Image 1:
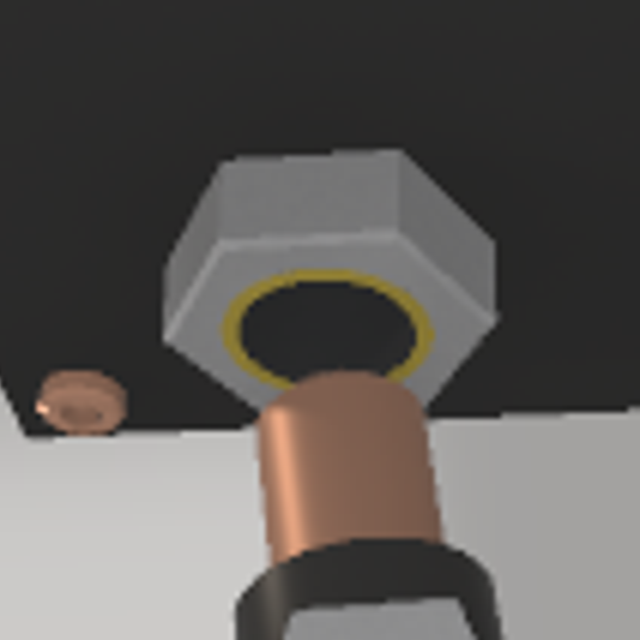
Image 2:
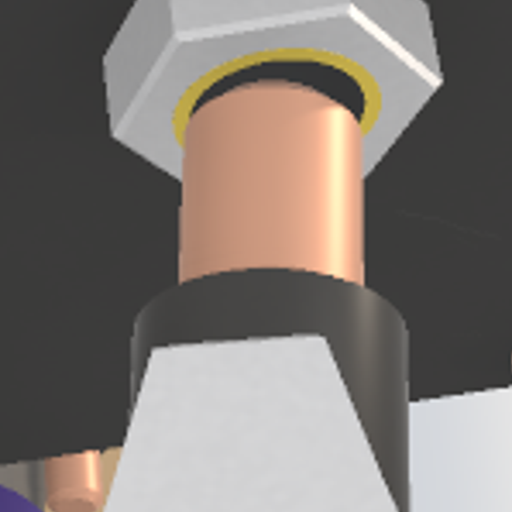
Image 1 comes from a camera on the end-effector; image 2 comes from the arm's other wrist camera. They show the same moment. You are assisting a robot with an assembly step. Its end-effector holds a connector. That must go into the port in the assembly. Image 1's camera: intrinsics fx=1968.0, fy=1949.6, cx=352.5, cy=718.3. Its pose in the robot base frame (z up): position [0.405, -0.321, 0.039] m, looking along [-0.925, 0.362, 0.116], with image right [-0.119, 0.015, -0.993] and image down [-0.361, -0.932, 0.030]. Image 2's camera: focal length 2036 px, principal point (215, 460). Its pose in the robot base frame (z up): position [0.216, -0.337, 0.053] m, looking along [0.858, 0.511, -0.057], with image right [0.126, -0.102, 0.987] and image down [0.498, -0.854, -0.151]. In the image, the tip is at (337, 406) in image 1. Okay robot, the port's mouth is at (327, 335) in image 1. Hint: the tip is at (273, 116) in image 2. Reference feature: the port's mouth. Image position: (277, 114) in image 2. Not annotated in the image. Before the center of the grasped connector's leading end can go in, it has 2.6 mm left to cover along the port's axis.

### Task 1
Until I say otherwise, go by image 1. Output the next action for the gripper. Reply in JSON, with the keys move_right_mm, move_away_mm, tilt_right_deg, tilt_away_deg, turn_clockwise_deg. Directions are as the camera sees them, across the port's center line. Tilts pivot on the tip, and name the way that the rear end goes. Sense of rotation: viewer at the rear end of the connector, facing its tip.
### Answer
{"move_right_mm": -0.7, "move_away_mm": -3.4, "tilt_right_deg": -8, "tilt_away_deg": 2, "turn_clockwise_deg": 0}

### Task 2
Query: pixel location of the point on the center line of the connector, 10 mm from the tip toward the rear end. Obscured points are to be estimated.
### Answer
(356, 548)

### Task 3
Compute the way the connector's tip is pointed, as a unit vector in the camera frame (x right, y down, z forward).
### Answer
[-0.11, -0.88, 0.46]

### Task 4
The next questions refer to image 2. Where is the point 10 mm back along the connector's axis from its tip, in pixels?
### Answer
(270, 271)

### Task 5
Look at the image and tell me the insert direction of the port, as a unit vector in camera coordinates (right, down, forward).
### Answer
[-0.11, -0.89, 0.44]

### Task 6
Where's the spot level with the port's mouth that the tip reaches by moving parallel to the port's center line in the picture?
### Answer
(267, 79)

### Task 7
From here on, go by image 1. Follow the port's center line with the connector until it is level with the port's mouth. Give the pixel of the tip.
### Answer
(338, 370)

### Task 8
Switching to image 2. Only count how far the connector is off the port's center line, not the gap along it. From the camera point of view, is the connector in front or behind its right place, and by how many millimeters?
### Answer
In front, 3.4 mm
